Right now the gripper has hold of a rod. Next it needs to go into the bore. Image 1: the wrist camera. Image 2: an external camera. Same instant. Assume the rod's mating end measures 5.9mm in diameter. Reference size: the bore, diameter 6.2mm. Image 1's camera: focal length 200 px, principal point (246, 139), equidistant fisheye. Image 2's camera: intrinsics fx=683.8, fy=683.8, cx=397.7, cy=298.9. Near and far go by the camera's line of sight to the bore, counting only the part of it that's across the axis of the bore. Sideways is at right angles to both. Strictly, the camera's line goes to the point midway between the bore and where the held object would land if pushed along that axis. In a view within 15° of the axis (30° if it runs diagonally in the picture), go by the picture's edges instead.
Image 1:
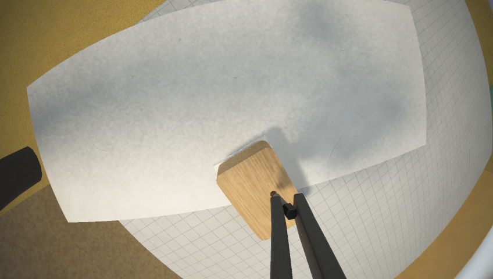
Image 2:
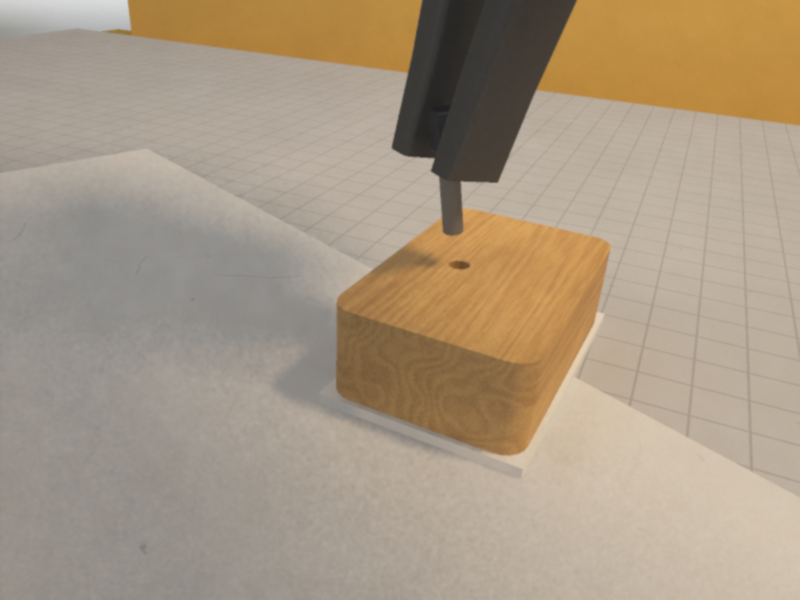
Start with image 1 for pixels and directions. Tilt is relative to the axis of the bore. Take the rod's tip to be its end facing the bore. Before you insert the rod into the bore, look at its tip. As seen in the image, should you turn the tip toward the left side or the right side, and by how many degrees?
The right side, 8 degrees
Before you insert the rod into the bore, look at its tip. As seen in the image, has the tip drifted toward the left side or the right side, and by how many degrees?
The left side, 8 degrees
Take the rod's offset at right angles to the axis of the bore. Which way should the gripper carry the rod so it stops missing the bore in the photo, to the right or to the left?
It should carry it to the left.
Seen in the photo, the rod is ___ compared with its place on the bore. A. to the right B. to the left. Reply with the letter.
A
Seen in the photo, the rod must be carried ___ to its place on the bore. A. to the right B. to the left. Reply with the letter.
B
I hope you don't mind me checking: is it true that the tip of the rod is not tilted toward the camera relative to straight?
Yes
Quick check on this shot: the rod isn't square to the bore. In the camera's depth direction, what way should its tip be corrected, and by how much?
Toward the camera, 3°
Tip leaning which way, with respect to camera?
Away from the camera.
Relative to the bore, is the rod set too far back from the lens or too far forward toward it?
Too far forward toward the lens, 3.2 mm.
